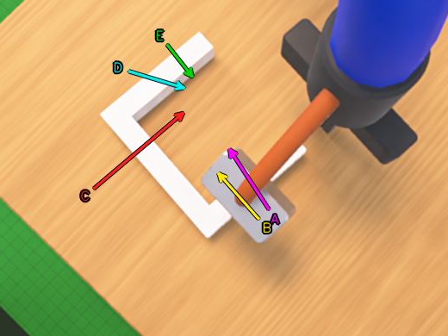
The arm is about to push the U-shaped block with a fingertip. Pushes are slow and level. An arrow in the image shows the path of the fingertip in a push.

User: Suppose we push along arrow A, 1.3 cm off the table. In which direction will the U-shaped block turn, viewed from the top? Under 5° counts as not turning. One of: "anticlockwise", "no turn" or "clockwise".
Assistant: anticlockwise

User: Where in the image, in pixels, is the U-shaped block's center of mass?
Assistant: (191, 145)
